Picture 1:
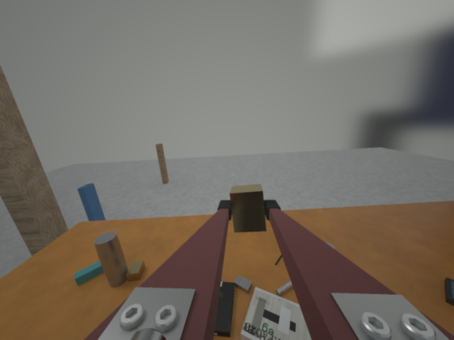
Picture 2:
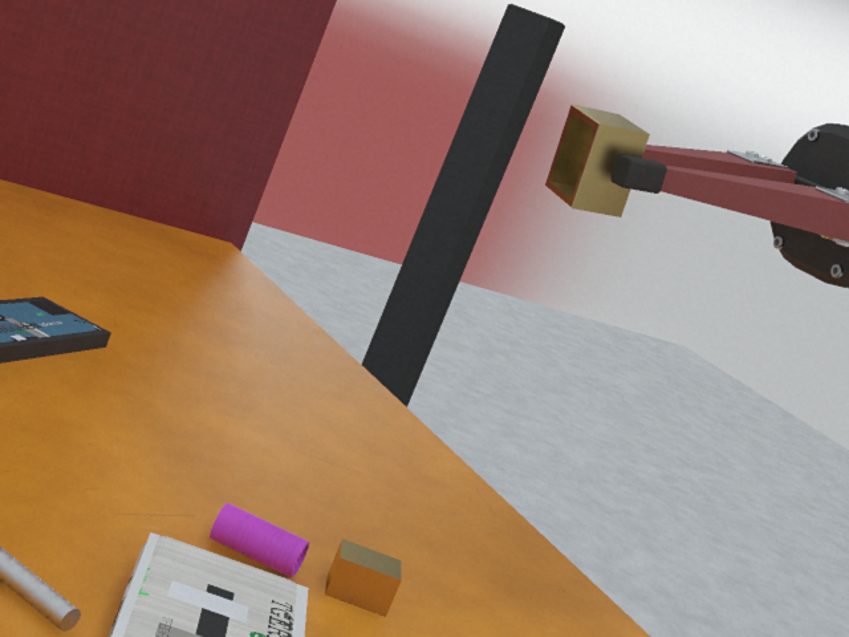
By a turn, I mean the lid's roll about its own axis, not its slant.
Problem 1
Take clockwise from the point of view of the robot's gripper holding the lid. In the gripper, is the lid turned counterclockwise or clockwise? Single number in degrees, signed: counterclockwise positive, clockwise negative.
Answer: 5
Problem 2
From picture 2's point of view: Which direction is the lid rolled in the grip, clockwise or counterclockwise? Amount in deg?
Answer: Clockwise, 5°
